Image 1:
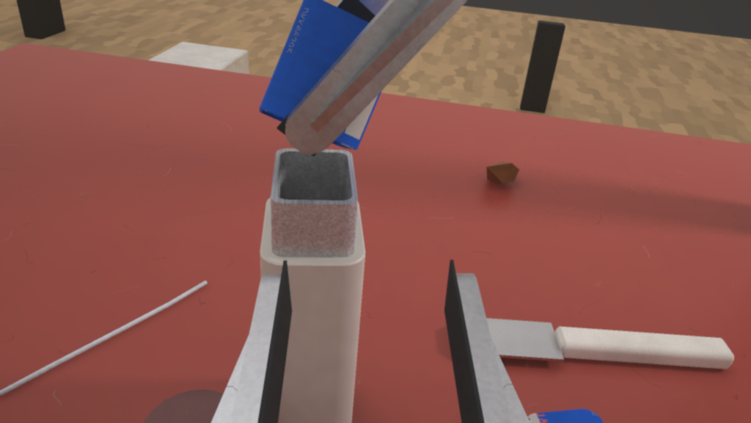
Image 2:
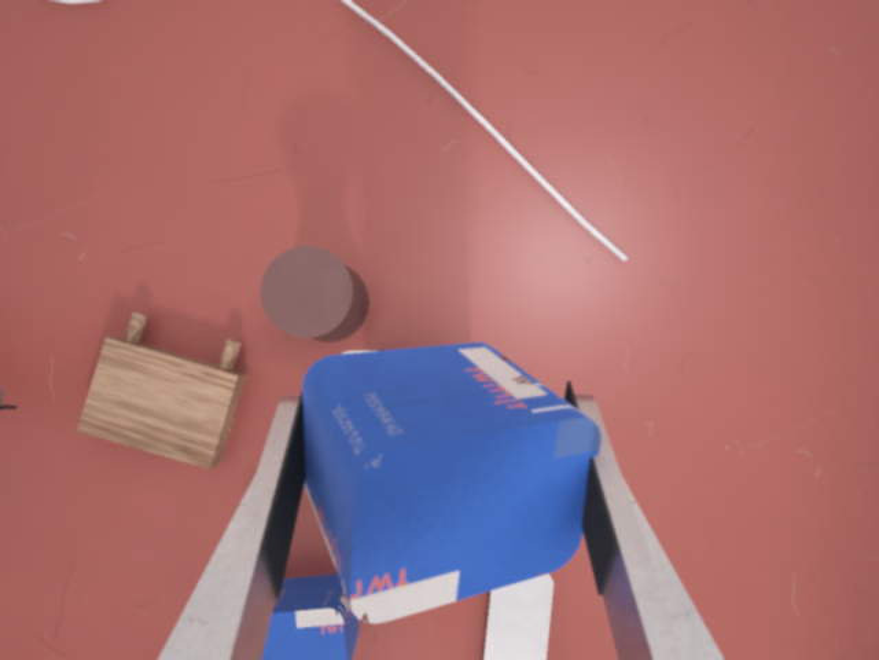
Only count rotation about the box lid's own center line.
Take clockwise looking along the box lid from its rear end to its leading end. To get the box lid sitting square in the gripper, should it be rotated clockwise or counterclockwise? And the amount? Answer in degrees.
5 degrees counterclockwise
